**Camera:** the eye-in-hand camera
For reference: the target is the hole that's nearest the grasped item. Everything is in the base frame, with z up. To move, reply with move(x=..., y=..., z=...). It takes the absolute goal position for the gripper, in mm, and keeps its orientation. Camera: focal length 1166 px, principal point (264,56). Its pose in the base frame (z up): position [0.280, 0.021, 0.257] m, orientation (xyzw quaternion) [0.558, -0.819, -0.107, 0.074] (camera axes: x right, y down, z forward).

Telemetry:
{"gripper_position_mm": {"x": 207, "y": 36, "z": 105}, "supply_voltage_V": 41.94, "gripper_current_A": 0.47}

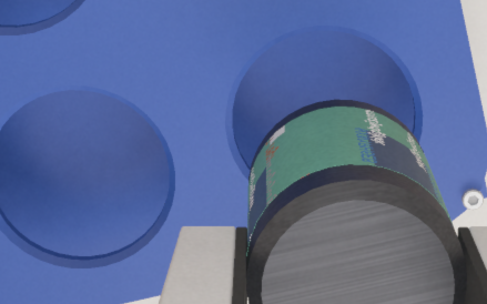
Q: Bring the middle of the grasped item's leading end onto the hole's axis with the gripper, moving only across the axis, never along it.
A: move(x=207, y=37, z=105)
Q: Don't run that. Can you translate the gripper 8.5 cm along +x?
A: move(x=292, y=36, z=105)
